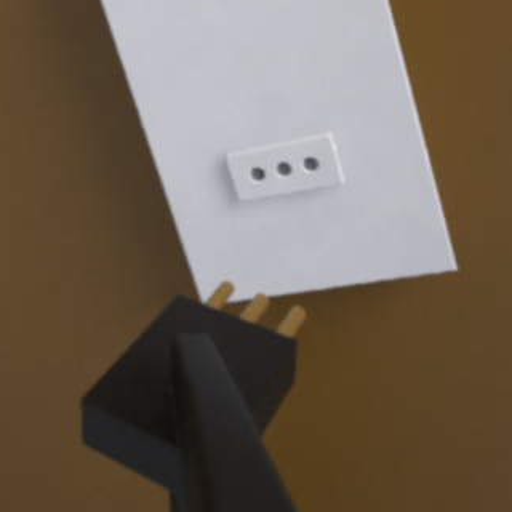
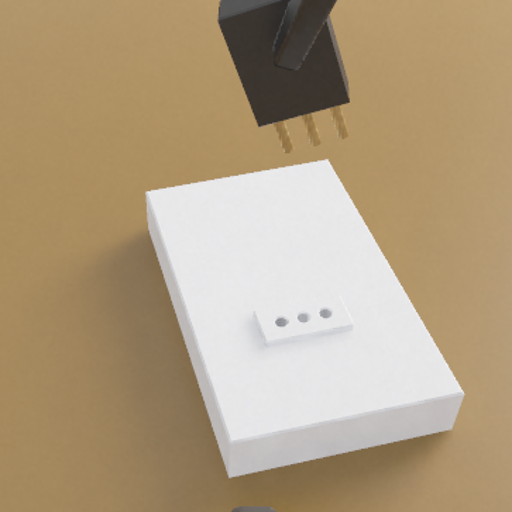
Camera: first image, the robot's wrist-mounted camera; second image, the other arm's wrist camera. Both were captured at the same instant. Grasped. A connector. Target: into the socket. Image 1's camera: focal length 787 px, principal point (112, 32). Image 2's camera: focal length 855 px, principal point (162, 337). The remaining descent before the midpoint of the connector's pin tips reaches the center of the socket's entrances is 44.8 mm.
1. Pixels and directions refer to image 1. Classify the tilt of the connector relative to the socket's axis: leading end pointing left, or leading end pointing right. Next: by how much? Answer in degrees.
Right, 20°

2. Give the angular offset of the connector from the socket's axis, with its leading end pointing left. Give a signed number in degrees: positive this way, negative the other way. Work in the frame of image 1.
-20

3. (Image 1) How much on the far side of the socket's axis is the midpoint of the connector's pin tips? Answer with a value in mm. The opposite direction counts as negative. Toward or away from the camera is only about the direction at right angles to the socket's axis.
-2

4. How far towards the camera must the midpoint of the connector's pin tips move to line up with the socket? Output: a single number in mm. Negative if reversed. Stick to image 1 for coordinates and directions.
-2

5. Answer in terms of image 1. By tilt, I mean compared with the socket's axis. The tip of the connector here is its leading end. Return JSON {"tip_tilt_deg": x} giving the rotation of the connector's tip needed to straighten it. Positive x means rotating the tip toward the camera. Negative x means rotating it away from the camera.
{"tip_tilt_deg": -2}

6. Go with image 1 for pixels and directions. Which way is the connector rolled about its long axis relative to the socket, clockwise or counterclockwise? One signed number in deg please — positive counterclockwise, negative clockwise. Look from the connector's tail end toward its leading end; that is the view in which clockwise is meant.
-19

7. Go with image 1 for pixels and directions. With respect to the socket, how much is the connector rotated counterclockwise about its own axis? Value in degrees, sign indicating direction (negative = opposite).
-19
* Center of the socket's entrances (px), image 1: (283, 170)
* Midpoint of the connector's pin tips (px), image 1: (262, 299)
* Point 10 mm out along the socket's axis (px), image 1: (281, 194)
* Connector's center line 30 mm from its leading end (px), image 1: (146, 451)
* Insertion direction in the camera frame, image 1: [0.24, -0.27, 0.93]
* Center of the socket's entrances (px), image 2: (303, 317)
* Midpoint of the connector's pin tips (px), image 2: (315, 142)
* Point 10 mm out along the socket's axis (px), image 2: (307, 285)
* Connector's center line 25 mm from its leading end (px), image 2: (276, 24)
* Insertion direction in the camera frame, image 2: [0.04, 0.66, 0.75]
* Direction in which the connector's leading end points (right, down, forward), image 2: [0.38, 0.62, 0.69]
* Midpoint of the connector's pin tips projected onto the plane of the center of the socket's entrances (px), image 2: (297, 309)
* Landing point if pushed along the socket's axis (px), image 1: (277, 158)

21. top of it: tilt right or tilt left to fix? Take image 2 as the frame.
right

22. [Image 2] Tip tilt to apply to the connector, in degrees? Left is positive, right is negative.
+20°

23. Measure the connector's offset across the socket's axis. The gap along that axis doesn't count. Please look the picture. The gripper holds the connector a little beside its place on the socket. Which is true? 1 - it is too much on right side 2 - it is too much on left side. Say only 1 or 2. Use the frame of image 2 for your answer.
2

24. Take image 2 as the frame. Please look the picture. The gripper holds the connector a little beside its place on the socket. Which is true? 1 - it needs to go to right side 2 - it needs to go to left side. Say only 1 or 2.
1
